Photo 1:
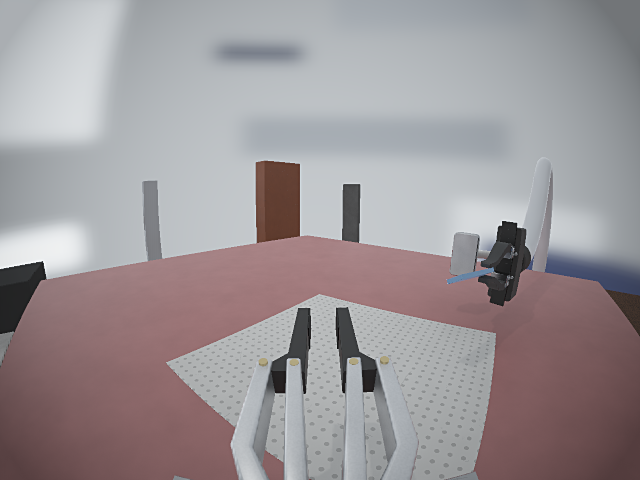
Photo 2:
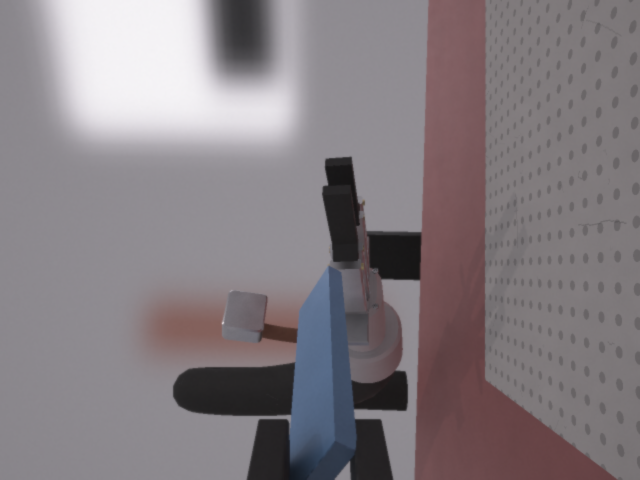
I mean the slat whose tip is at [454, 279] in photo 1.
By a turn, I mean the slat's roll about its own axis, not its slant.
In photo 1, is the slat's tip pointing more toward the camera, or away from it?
Toward
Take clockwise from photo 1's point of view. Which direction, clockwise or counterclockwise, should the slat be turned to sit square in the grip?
Clockwise
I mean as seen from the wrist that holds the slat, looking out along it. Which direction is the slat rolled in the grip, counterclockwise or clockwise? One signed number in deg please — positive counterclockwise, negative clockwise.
-30
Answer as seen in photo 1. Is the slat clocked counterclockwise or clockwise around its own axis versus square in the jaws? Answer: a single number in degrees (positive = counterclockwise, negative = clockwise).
30
